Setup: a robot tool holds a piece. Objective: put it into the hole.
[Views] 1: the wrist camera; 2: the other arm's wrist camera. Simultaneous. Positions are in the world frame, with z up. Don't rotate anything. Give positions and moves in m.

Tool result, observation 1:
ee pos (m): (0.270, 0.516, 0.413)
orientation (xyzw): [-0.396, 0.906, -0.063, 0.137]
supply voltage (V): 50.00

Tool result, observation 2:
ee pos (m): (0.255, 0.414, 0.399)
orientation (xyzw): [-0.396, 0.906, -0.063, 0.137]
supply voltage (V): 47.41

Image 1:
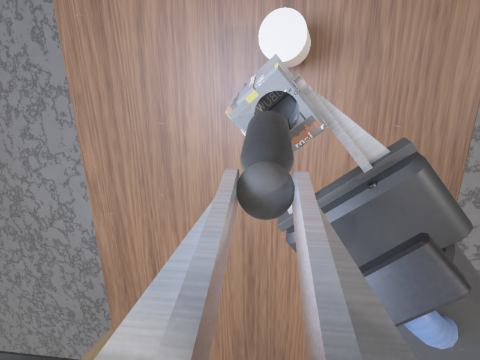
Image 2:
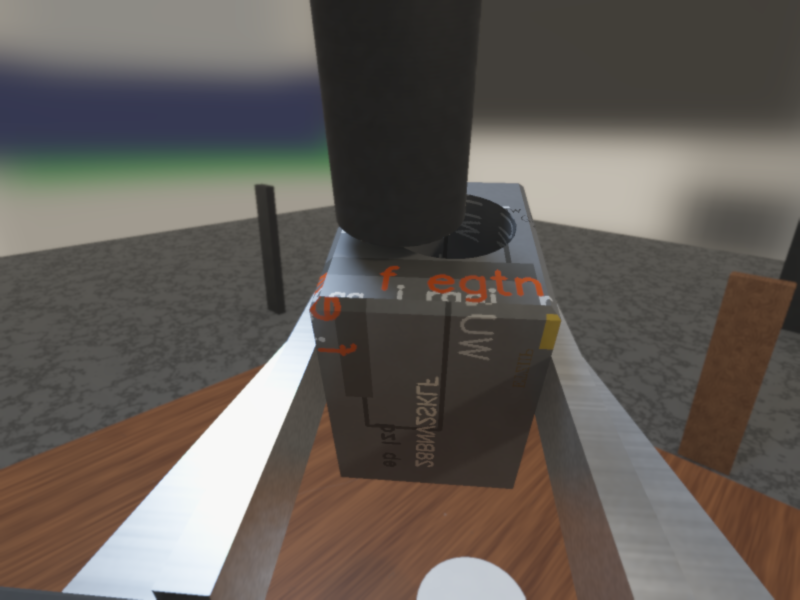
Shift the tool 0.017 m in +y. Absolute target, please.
(0.255, 0.431, 0.399)
